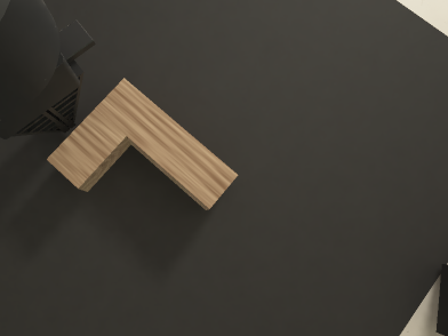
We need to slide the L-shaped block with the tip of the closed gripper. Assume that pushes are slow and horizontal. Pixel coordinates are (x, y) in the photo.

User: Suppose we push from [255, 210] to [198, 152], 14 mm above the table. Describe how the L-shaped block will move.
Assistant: It slides, and turns counterclockwise by about 10° (seen from above).
